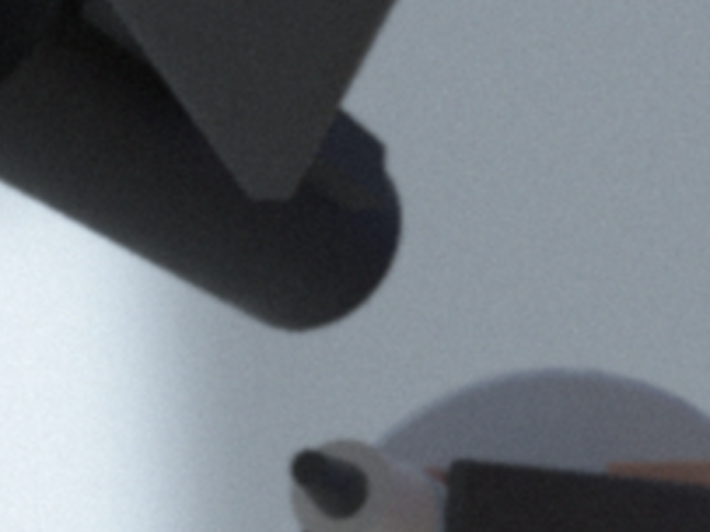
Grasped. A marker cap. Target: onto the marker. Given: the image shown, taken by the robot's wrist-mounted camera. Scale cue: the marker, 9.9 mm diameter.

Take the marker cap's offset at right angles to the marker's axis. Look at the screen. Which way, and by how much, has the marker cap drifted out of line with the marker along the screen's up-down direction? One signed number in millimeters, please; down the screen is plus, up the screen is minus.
-9.1 mm
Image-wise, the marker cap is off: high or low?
High
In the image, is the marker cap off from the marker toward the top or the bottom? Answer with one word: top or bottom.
top
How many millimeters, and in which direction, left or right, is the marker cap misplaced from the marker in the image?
8.3 mm, right
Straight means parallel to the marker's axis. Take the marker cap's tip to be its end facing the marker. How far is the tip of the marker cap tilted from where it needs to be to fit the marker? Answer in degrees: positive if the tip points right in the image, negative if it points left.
+10°
